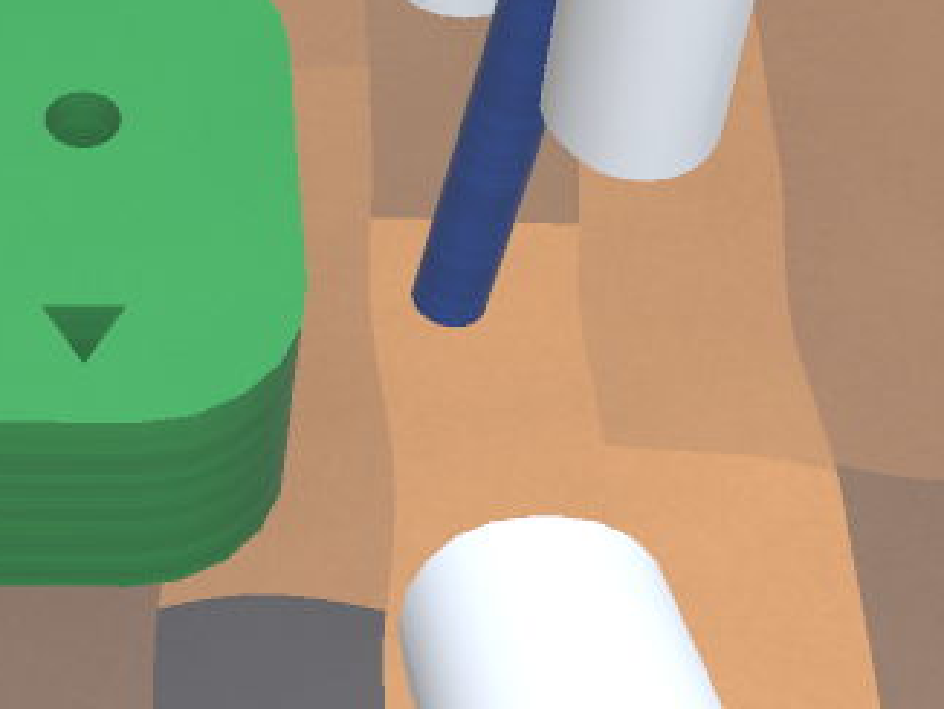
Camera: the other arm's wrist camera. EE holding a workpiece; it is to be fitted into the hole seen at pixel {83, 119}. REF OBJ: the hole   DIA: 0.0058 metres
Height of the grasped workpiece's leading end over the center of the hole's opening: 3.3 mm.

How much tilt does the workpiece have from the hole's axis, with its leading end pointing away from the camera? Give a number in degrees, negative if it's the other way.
-1
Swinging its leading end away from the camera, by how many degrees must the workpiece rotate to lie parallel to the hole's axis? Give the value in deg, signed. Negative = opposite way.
1
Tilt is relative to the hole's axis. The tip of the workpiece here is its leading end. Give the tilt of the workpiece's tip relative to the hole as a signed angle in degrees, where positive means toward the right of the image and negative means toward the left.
-4°
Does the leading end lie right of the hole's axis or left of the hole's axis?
Right
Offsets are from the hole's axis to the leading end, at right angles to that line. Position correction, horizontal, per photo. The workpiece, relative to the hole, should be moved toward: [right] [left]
Left
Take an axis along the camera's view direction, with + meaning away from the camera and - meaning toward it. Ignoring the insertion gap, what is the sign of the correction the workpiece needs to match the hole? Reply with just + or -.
+
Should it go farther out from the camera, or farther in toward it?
Farther out from the camera, 17.1 mm.
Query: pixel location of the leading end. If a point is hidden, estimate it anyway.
(447, 302)
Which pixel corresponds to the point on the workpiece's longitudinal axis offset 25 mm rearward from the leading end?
(527, 47)
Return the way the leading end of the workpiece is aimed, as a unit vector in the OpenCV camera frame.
[-0.07, 0.63, 0.77]
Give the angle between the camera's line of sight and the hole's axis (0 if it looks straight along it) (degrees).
43°
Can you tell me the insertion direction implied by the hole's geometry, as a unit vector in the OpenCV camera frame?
[0.01, 0.62, 0.78]
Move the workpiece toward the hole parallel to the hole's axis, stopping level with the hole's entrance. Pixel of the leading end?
(442, 331)
